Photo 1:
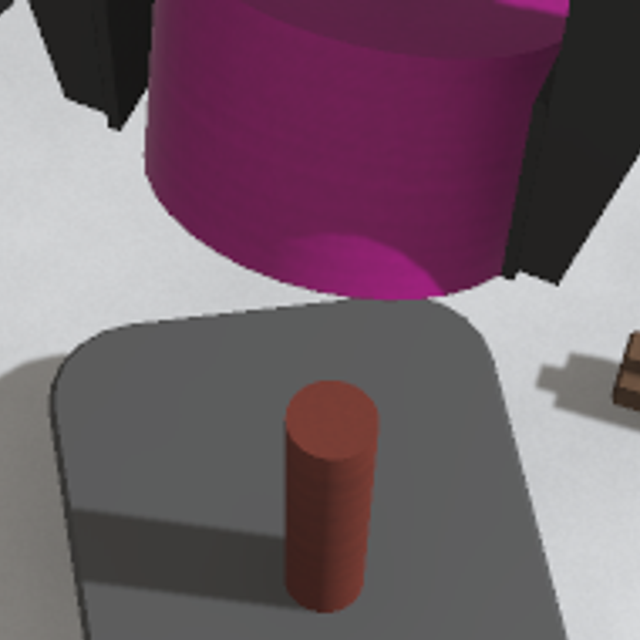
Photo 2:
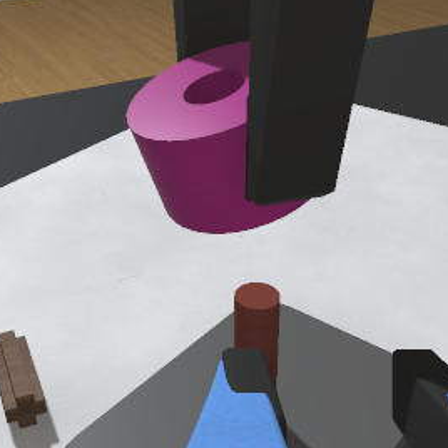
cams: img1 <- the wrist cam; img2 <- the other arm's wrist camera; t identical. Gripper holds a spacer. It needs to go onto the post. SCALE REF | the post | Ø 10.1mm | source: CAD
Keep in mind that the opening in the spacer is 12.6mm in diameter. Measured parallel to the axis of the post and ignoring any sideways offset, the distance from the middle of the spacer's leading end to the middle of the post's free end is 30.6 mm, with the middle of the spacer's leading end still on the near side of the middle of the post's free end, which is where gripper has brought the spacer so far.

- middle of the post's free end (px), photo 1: [332, 419]
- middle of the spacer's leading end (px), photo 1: [341, 186]
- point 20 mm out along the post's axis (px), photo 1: [338, 298]
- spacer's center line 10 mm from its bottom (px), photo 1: [359, 80]
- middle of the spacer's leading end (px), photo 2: [247, 176]
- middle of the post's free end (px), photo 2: [257, 295]
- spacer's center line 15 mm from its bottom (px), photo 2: [224, 114]
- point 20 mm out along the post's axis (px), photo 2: [259, 215]
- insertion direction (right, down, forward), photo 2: [0.01, 0.93, 0.38]
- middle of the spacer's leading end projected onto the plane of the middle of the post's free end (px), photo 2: [244, 302]
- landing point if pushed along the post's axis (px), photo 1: [331, 388]

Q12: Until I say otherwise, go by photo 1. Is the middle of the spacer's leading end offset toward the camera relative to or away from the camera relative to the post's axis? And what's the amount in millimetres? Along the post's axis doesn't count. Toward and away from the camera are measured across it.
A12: 4.0 mm away

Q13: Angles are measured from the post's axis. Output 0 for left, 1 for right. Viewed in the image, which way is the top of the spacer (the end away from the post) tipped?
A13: 1

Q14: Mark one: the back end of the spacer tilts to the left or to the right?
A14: right

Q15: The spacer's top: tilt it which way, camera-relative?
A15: Toward the camera.

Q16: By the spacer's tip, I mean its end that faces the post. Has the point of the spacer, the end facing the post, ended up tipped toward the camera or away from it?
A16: Toward the camera
